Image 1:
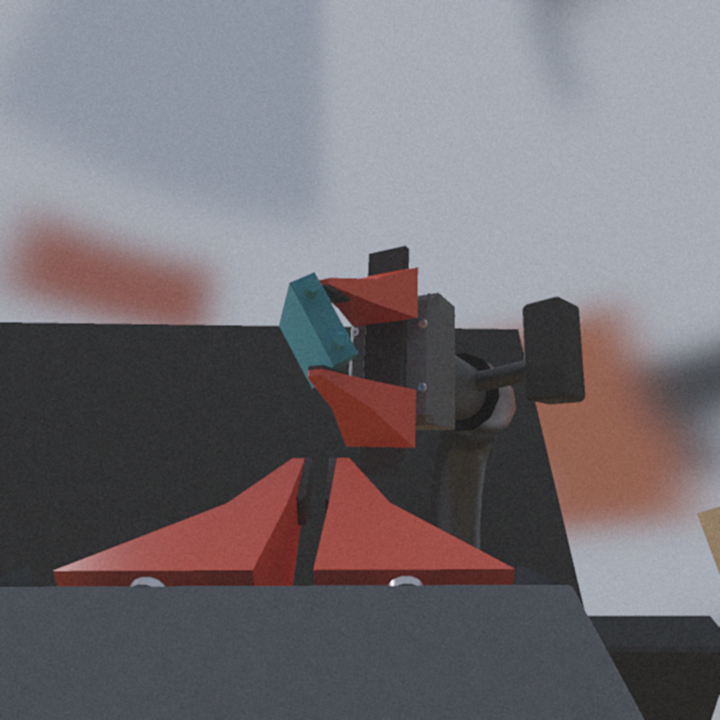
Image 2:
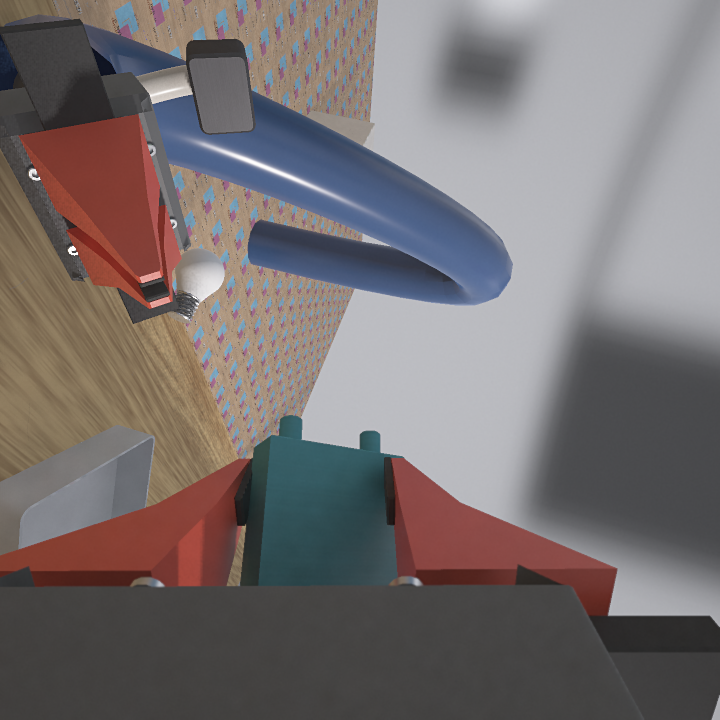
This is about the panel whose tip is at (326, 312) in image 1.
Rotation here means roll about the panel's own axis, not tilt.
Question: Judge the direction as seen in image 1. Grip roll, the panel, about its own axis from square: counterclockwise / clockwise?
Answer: Counterclockwise
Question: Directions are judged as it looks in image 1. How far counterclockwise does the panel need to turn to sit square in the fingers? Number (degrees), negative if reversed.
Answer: -32
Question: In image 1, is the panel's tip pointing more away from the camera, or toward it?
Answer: Toward
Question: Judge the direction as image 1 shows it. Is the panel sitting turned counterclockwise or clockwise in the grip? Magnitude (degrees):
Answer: Counterclockwise, 32°
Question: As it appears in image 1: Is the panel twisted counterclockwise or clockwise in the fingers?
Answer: Counterclockwise
